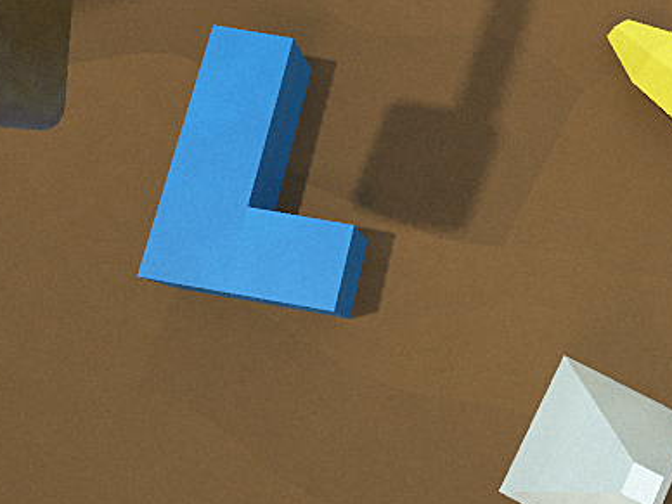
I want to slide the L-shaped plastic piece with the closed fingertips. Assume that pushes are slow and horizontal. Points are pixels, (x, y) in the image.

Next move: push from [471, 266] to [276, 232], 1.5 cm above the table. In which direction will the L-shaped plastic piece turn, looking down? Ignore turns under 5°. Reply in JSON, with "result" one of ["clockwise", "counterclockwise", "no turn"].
{"result": "clockwise"}
